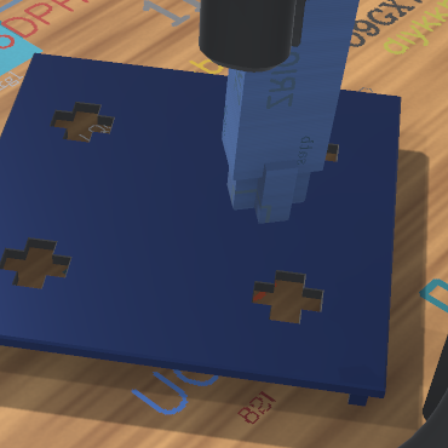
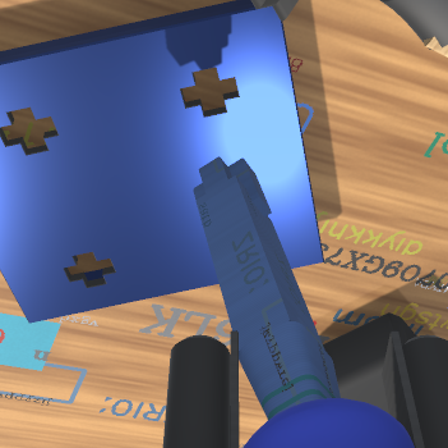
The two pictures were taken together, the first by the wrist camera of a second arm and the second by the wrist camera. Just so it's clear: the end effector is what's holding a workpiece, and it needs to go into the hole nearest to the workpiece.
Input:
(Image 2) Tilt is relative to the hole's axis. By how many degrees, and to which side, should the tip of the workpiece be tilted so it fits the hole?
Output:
8° to the right
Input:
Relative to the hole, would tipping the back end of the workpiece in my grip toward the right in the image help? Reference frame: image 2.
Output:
No
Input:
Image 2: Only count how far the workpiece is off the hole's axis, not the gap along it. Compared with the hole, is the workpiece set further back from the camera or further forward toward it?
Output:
Further back
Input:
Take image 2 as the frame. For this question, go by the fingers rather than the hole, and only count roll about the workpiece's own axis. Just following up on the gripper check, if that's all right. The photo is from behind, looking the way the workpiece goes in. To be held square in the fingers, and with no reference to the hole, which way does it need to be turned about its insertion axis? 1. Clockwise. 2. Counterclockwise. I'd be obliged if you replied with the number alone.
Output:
1
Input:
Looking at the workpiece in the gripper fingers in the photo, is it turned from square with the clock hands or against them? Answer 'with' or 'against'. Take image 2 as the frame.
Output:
against
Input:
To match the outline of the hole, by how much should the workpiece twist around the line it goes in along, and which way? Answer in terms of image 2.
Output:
Clockwise, 19°.
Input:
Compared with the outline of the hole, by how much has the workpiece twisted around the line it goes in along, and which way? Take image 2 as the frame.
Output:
Anticlockwise, 19°.
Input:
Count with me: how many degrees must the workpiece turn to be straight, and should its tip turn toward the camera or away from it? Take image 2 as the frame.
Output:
2 degrees, toward the camera.
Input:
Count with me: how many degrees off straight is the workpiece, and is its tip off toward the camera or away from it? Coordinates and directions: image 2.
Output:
2 degrees, away from the camera.
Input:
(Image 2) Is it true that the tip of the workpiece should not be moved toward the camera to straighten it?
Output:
No
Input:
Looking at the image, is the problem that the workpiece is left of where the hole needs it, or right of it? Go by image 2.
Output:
It's right of it.
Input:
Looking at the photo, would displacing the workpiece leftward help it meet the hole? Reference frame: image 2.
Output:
Yes
